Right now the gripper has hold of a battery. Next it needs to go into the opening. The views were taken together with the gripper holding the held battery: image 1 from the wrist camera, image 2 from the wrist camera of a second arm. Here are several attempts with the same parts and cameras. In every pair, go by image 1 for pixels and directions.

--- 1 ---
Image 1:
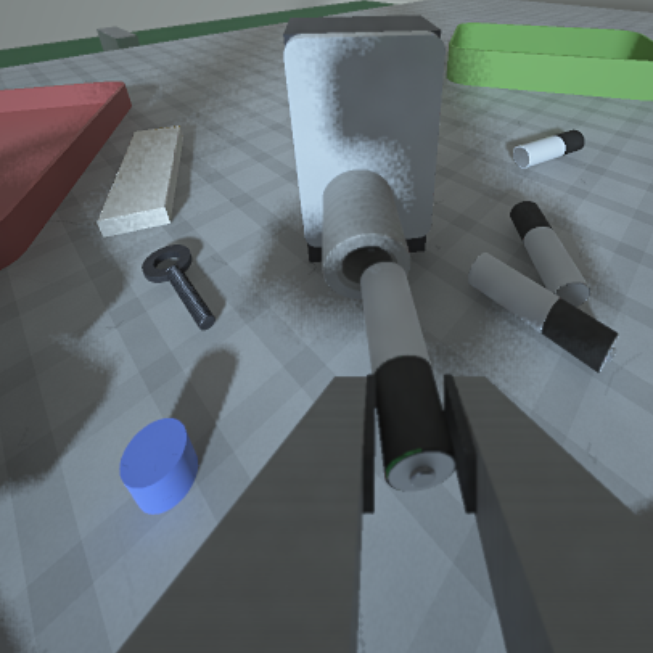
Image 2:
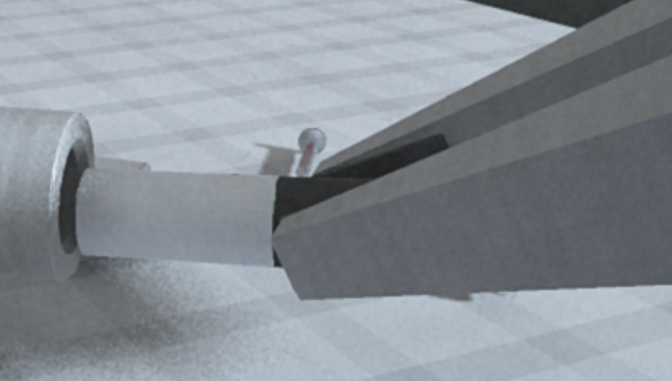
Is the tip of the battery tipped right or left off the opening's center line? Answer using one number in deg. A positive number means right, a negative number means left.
0

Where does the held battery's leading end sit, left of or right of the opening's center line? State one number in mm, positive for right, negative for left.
4

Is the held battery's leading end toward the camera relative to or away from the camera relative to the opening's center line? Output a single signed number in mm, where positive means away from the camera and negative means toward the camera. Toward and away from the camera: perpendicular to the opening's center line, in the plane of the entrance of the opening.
5
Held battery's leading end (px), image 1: (383,279)
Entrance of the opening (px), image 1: (367,269)

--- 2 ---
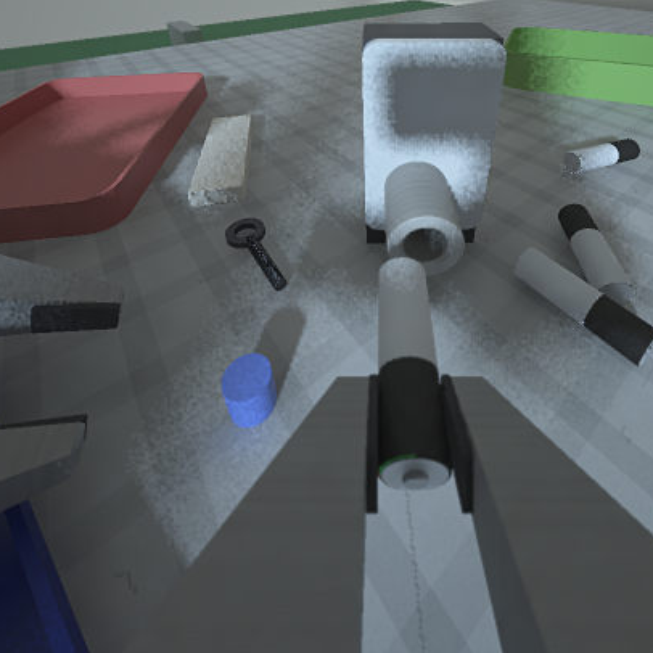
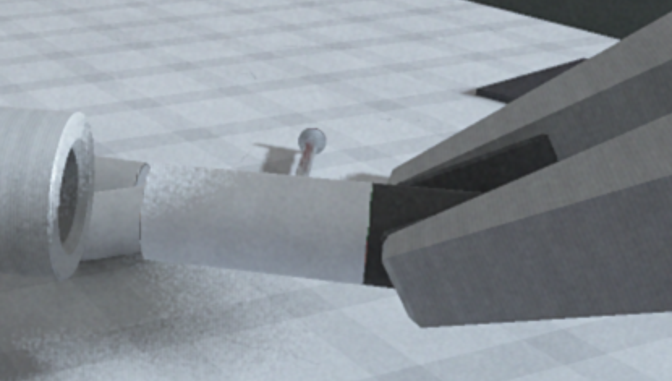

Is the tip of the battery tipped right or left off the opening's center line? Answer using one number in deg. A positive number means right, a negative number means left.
1

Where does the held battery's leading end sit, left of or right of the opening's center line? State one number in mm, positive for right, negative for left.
-9

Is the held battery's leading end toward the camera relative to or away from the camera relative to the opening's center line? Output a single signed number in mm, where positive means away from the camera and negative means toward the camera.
-4
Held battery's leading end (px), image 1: (401,273)
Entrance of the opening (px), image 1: (425,248)

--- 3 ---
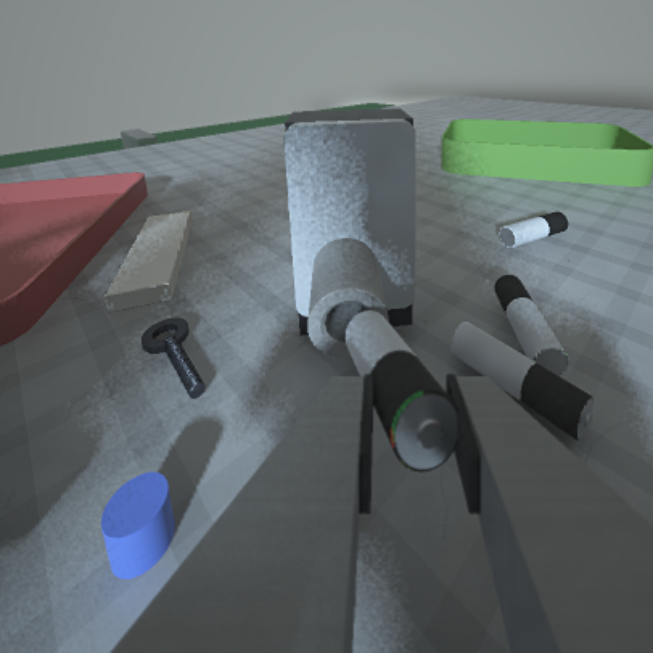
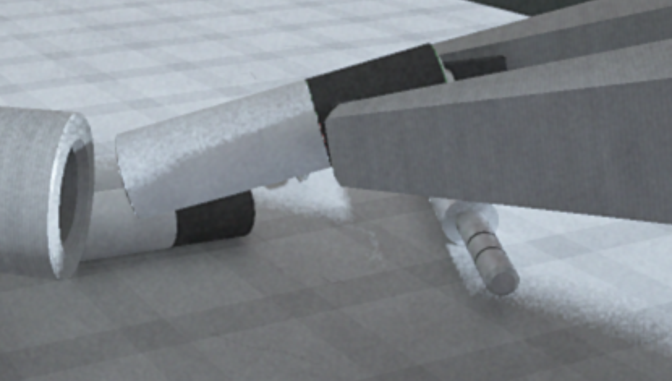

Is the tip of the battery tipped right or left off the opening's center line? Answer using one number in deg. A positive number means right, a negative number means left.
-10

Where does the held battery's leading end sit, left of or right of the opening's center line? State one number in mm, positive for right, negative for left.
6

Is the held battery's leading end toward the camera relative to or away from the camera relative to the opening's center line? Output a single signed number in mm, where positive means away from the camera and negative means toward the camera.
-2
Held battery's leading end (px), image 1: (367,333)
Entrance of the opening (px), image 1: (348,325)

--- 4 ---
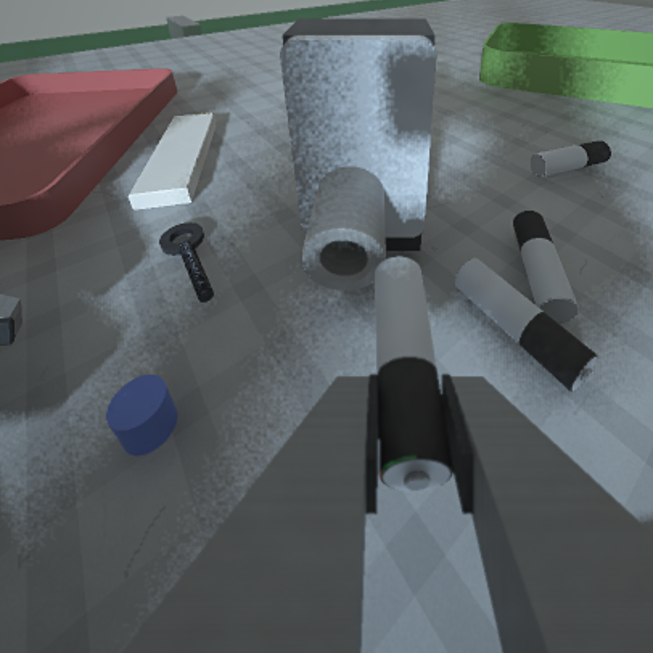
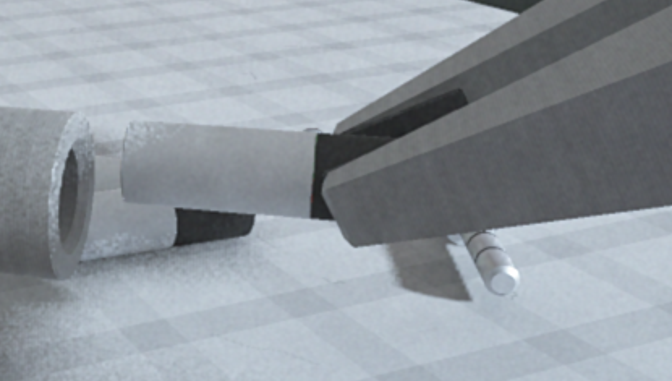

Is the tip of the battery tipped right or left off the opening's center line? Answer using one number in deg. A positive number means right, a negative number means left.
-2

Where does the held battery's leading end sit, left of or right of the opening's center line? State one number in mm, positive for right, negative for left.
17

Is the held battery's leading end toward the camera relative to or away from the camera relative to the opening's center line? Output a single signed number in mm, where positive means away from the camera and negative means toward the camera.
-1
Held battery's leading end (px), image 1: (397,272)
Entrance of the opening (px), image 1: (343,262)

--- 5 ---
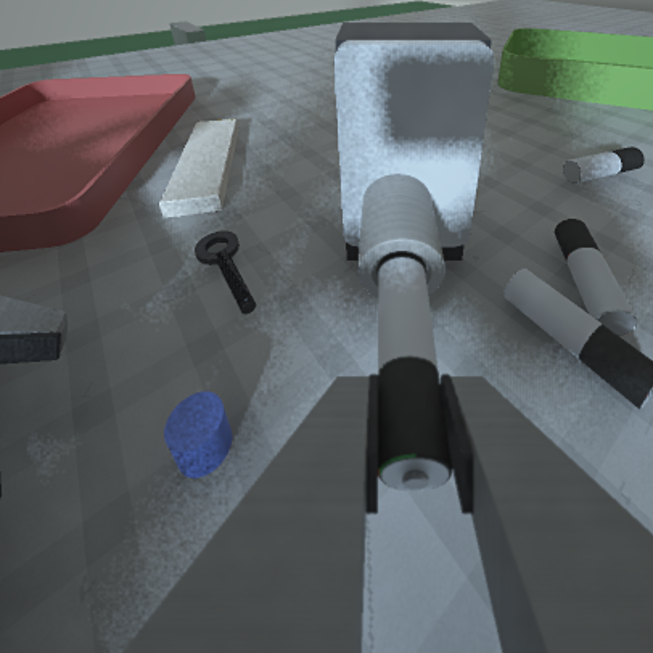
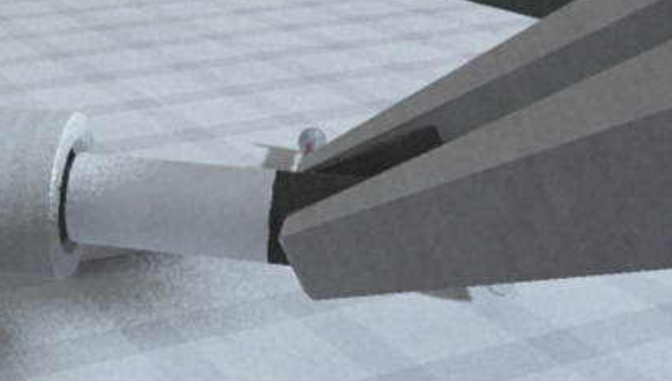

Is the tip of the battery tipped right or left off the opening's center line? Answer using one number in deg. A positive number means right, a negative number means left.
0

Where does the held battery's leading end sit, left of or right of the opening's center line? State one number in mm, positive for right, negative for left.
0

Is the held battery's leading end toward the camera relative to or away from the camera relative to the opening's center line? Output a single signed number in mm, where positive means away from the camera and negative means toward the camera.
0
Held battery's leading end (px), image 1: (401,273)
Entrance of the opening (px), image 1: (401,273)

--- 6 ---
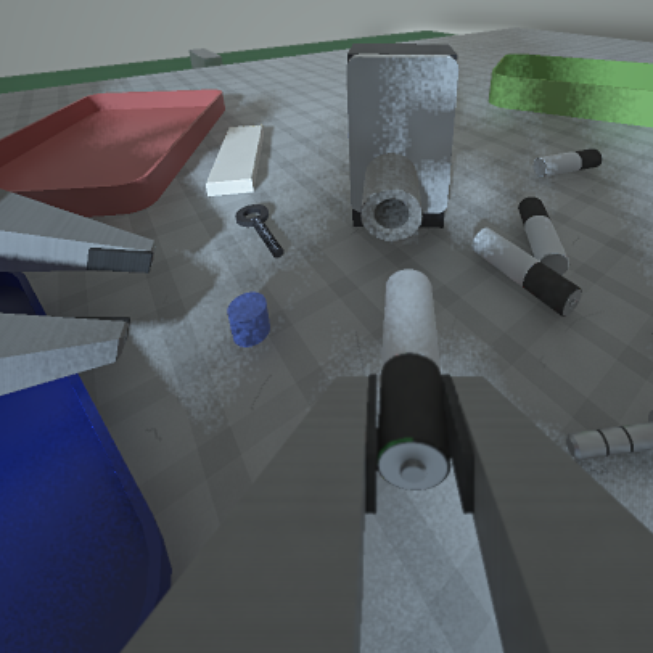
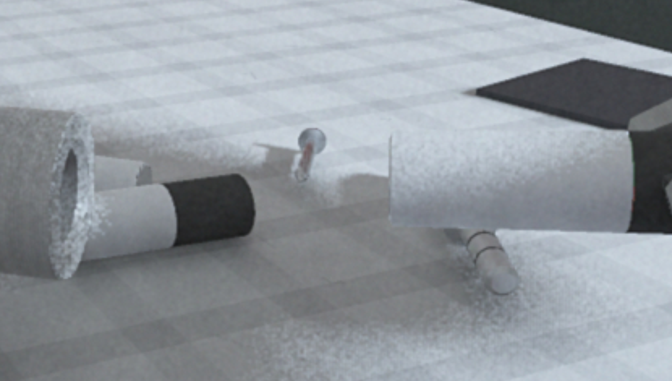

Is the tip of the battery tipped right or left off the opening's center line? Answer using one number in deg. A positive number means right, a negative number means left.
2

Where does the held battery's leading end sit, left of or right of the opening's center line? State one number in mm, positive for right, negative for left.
5

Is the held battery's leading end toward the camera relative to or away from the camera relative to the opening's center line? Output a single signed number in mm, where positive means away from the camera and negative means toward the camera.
-6
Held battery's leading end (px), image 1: (408,287)
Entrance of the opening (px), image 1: (391,216)
